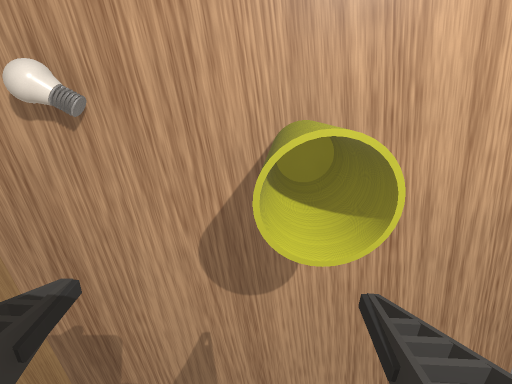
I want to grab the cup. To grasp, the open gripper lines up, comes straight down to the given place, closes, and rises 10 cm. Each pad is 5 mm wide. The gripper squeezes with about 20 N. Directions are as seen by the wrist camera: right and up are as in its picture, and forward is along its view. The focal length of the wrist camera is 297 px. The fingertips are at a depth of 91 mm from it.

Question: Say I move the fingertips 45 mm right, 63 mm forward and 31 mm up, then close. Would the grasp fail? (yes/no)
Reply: no
